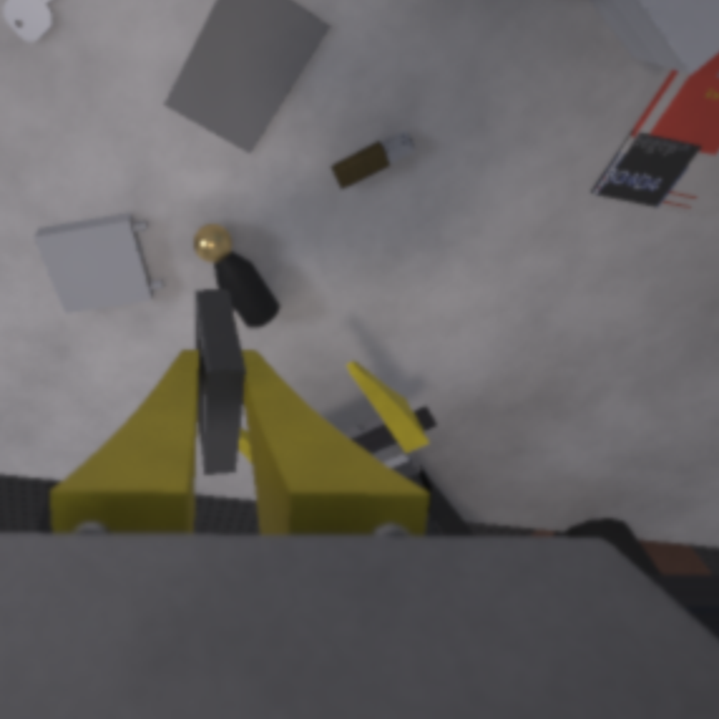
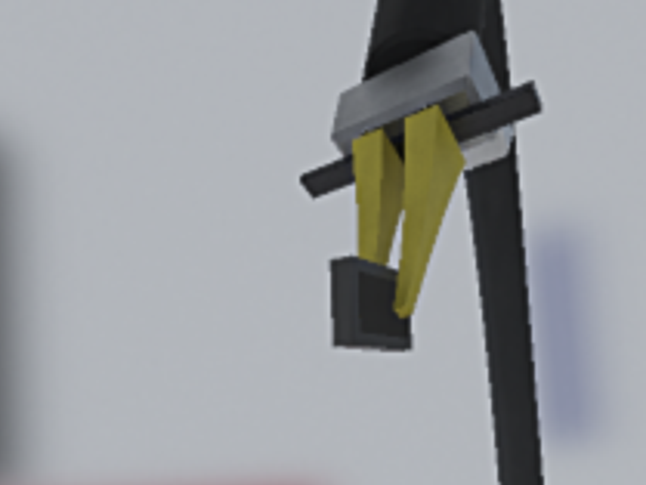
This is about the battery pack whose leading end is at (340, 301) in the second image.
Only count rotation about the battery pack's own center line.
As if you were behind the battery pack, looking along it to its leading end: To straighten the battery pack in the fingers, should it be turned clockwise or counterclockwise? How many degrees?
Clockwise, 6°

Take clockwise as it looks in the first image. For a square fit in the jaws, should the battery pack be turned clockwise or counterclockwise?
Clockwise
